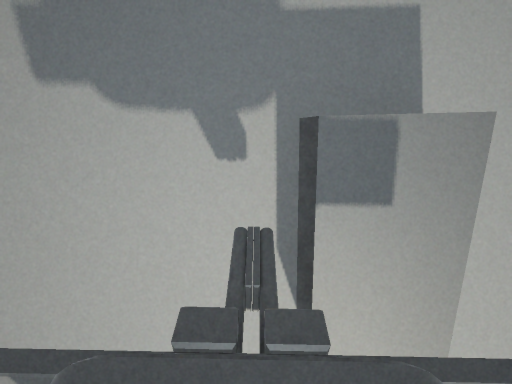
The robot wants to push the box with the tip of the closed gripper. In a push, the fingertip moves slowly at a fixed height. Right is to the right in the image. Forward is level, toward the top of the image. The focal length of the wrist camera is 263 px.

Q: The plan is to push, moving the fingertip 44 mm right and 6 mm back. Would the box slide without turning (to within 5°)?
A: Yes.

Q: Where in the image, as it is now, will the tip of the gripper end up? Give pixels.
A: [355, 250]

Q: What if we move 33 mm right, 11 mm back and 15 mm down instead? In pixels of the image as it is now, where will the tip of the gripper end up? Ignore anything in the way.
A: [319, 246]

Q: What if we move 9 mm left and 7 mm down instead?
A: [233, 231]

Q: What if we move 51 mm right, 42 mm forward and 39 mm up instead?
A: [459, 147]

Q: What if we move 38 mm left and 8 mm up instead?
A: [158, 246]
